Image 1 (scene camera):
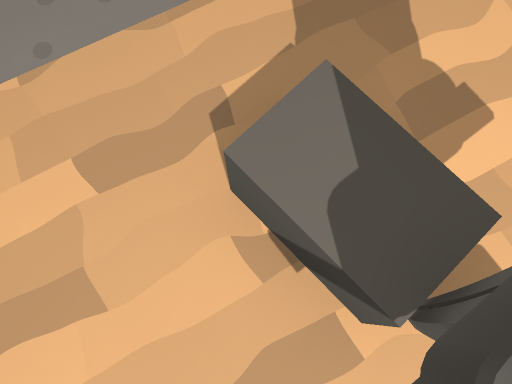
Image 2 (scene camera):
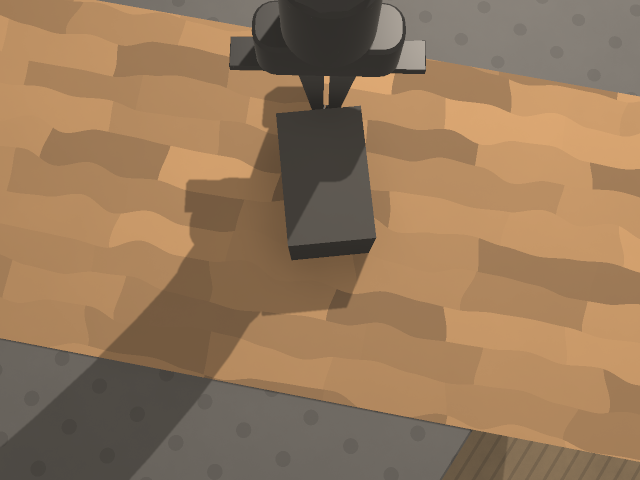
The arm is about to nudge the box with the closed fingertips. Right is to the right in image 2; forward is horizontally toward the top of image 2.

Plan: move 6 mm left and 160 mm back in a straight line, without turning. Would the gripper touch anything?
Yes
